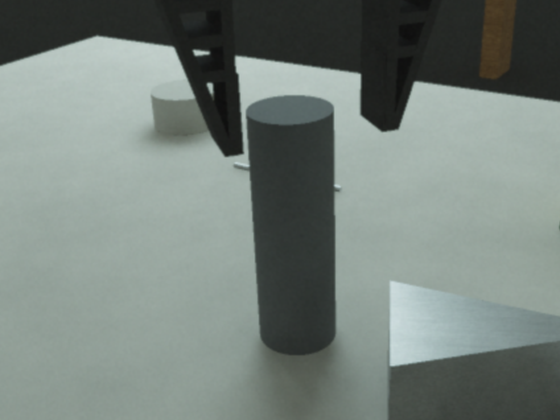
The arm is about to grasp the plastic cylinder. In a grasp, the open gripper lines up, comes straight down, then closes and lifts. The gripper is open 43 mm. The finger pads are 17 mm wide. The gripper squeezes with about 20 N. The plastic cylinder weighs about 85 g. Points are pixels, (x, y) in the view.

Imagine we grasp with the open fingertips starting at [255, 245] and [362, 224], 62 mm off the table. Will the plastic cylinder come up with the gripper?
No.
